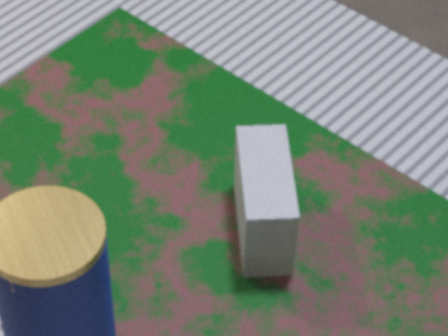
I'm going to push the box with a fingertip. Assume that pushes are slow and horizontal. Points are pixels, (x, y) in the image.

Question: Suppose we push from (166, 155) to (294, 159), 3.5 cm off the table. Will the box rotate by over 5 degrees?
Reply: Yes.

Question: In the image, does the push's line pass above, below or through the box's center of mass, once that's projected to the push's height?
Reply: Above it

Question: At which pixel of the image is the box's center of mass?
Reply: (264, 200)

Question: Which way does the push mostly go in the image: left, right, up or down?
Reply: right
